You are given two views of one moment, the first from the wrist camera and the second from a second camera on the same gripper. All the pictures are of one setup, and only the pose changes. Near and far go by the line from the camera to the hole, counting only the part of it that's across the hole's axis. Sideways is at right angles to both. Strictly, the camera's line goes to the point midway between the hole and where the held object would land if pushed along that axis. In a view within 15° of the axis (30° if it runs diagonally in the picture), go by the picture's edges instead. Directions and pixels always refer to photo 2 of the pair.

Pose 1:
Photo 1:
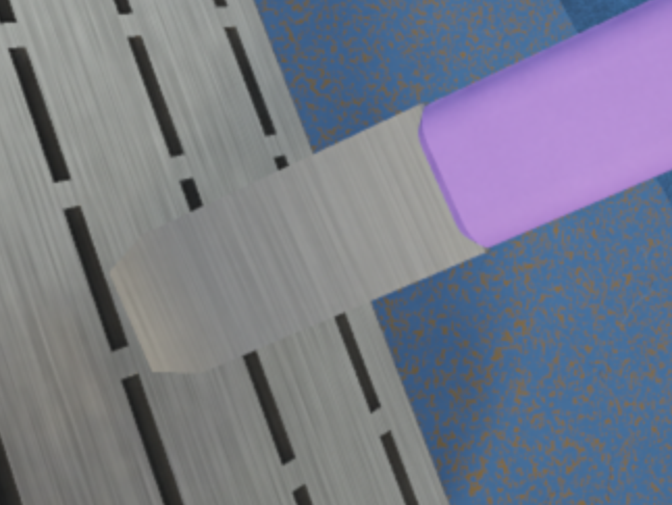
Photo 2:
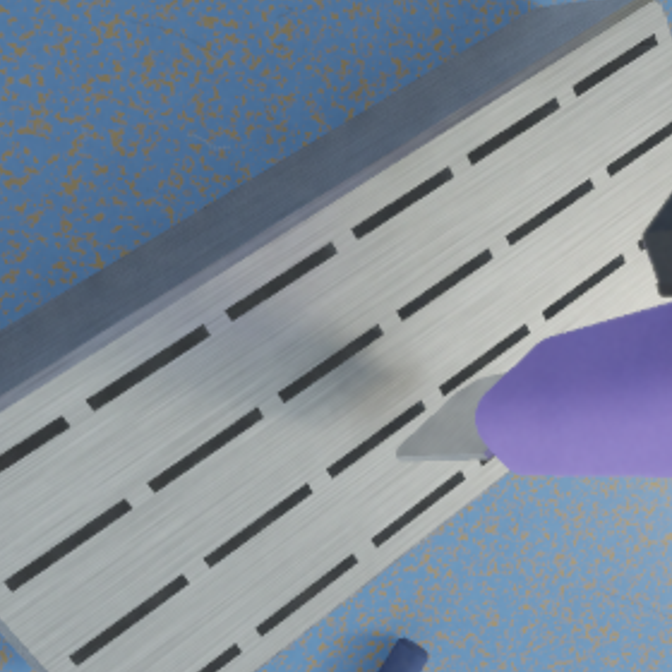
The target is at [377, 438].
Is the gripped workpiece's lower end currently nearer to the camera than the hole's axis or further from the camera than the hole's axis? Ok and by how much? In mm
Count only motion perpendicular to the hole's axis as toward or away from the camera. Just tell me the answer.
4.0 mm further

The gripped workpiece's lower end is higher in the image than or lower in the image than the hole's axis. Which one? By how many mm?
8.0 mm higher

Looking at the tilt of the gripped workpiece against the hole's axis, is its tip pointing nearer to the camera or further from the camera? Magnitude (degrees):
17 degrees further

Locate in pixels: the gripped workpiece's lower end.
[427, 421]

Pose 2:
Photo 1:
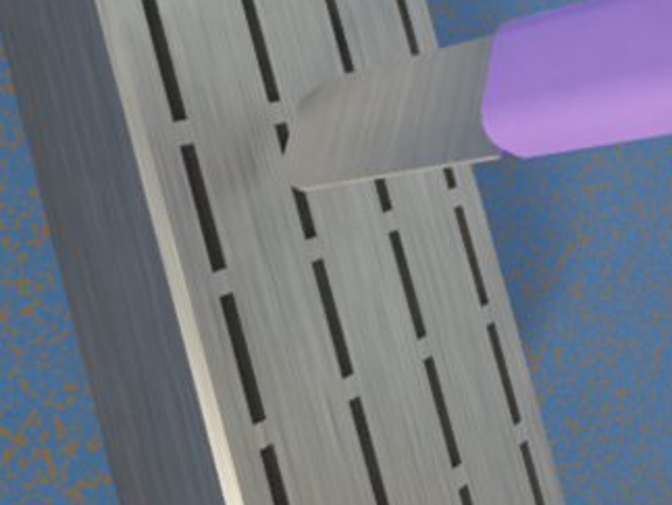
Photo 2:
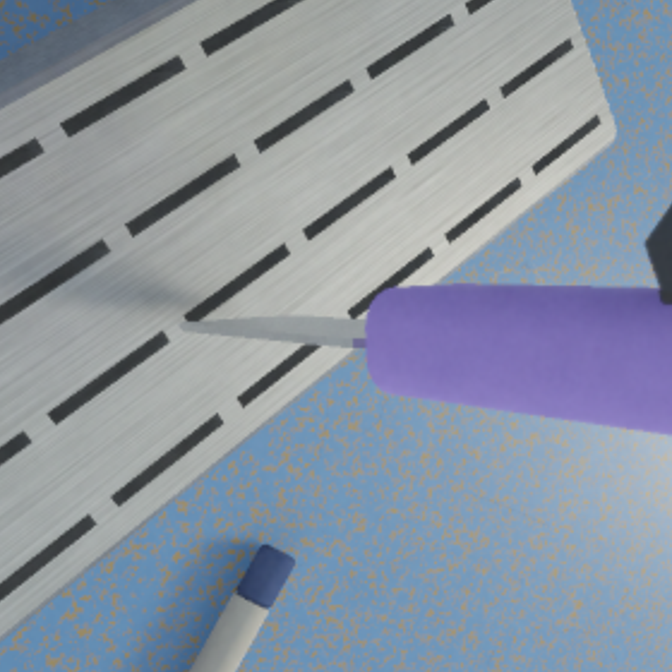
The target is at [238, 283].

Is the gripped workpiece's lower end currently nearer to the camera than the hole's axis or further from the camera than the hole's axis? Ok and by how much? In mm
4.0 mm nearer

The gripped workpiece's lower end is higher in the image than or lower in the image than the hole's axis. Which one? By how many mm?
7.2 mm lower

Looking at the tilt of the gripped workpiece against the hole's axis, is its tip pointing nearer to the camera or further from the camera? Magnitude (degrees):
0 degrees

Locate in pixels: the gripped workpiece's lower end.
[221, 321]

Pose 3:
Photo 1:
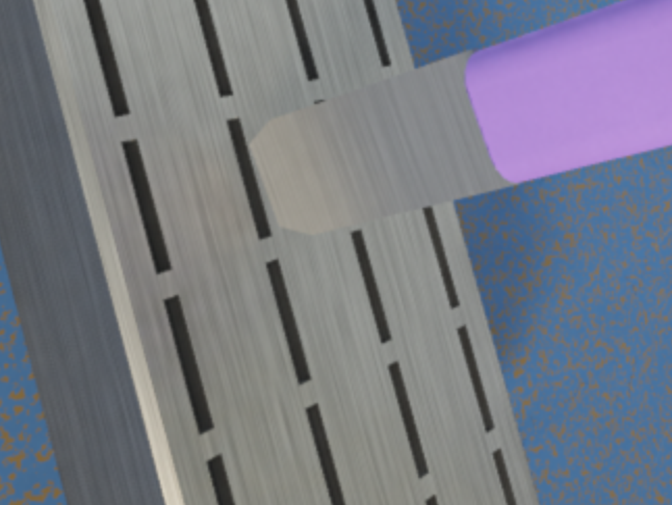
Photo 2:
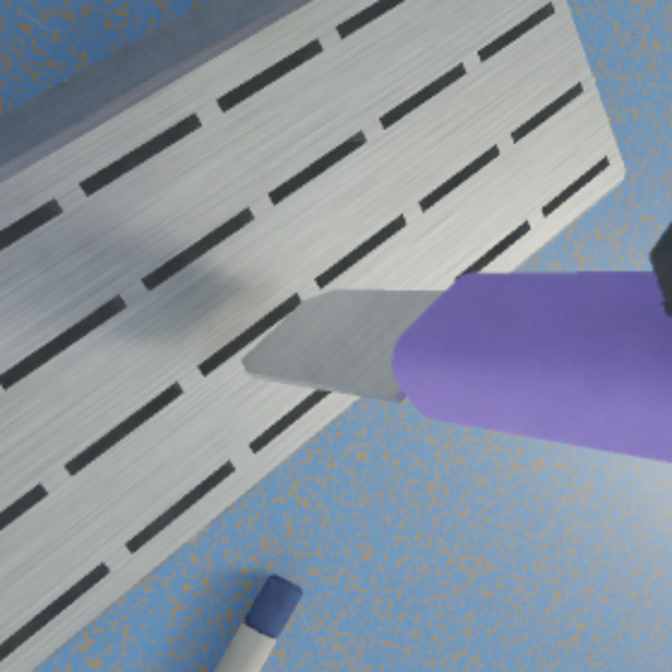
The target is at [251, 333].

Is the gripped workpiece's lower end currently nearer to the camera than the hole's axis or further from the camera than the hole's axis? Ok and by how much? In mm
1.4 mm further

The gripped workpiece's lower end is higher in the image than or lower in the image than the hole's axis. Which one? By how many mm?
1.7 mm higher

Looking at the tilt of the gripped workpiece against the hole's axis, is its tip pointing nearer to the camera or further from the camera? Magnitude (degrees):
6 degrees further

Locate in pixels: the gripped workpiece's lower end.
[273, 331]

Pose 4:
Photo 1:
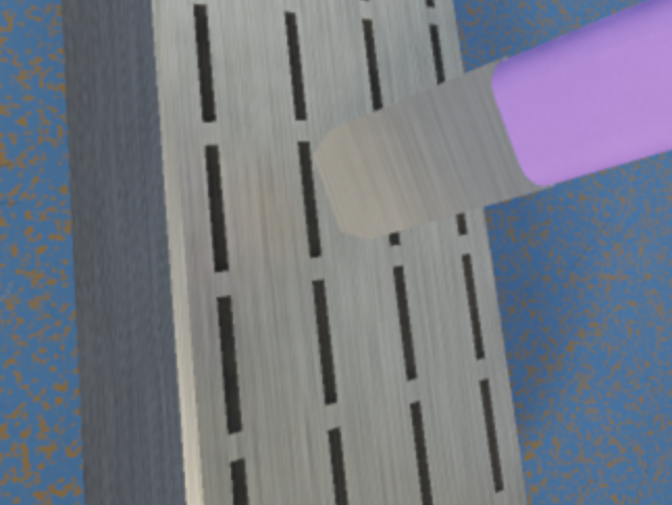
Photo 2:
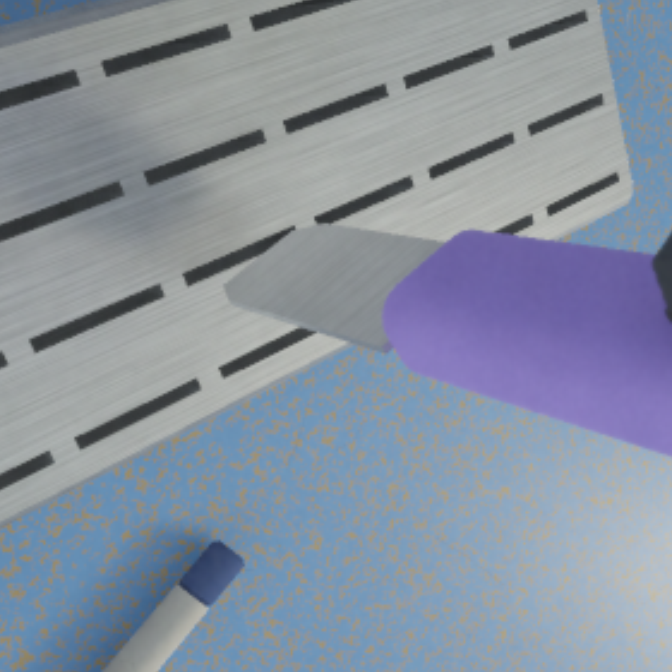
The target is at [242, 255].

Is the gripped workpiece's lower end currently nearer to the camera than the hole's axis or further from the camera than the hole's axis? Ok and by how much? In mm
0.0 mm

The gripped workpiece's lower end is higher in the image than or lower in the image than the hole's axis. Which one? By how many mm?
0.0 mm

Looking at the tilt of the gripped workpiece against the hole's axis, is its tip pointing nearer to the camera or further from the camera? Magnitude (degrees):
1 degree further

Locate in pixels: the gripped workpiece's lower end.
[259, 258]

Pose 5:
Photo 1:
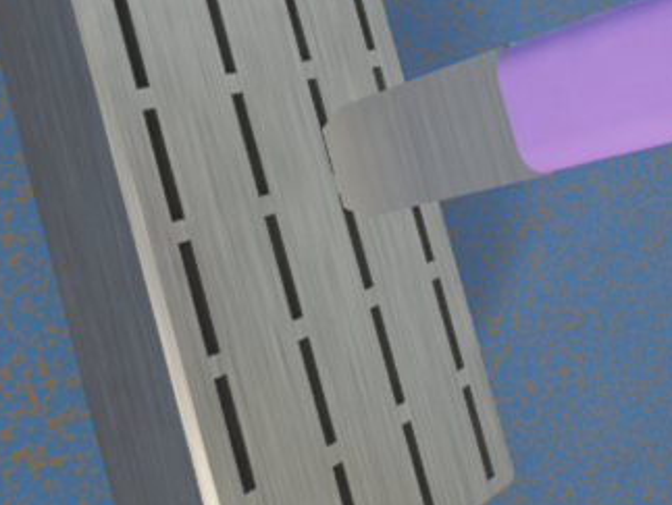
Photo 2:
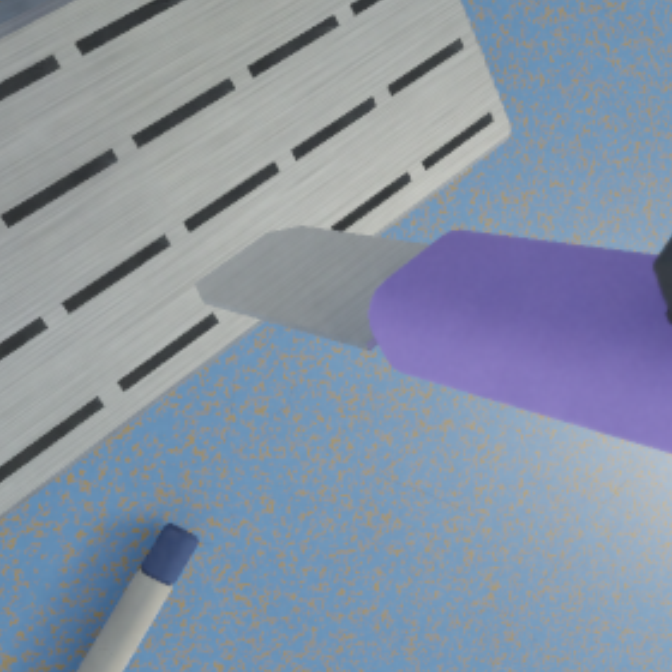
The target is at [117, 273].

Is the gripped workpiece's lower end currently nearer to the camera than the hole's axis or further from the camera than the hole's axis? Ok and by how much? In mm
7.5 mm further

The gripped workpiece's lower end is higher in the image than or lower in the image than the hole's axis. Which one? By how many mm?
7.4 mm higher

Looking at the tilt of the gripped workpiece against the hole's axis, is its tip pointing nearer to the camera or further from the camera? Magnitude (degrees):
0 degrees

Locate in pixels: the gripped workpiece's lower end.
[232, 259]
